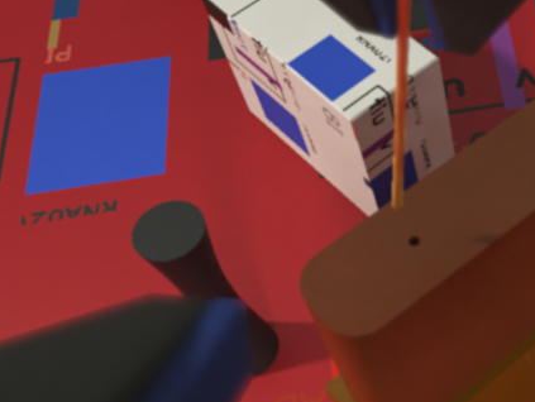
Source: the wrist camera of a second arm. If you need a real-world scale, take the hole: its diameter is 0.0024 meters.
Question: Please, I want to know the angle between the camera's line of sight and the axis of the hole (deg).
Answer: 33°
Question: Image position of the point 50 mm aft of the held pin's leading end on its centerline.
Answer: x=402, y=44
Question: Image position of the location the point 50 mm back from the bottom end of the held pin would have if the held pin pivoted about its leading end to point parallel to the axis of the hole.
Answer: x=346, y=25
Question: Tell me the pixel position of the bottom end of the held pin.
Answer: x=397, y=211
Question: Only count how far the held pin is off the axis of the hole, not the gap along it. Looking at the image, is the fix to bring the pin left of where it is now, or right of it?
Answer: The fix is to bring it right.
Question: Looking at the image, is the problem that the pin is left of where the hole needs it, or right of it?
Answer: It's left of it.
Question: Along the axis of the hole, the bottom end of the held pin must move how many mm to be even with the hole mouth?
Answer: 12 mm
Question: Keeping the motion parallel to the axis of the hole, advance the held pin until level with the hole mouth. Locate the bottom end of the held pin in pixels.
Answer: x=405, y=243
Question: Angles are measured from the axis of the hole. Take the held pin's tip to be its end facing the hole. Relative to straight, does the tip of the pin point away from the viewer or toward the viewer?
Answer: away
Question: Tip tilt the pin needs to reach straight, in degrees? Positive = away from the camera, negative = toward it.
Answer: -6°
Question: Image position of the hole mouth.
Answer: x=414, y=241
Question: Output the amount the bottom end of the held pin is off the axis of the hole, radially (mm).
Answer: 2 mm
